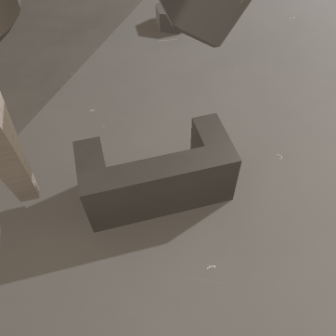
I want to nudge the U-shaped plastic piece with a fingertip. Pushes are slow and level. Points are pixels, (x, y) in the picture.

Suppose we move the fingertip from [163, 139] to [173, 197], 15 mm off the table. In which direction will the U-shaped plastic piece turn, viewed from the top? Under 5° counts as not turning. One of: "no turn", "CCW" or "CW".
CW

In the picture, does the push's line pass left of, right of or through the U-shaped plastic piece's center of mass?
Right of it

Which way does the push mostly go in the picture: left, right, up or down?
down
